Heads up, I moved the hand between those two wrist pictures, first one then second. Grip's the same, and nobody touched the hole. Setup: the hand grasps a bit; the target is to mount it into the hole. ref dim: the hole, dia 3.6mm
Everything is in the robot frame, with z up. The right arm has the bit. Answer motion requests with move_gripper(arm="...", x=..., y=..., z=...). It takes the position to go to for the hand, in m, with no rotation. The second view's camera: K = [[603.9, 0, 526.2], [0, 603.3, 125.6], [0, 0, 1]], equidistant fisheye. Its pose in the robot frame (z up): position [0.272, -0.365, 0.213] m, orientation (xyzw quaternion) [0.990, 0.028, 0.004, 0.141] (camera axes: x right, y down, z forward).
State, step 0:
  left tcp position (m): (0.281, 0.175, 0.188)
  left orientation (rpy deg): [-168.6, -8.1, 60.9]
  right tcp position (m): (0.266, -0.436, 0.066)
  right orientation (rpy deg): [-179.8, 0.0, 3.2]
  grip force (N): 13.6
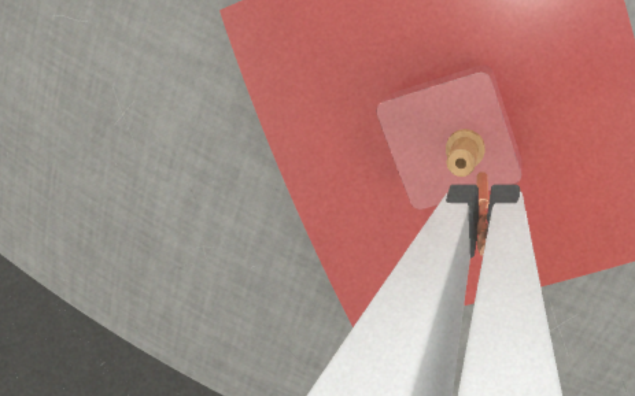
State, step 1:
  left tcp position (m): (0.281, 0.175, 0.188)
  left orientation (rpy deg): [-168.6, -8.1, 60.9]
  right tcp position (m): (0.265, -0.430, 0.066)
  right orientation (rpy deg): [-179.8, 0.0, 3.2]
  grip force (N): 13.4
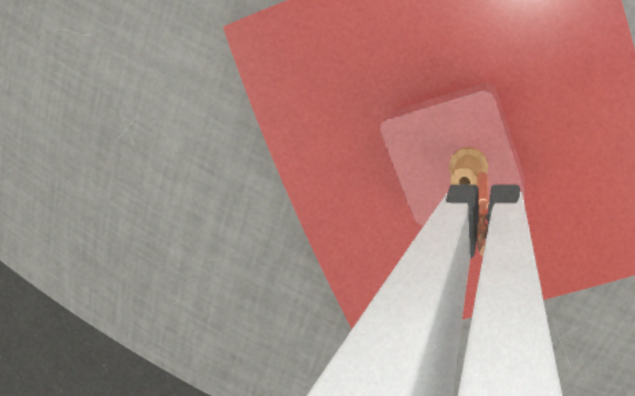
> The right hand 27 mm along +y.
move_gripper(arm="right", x=0.265, y=-0.403, z=0.066)
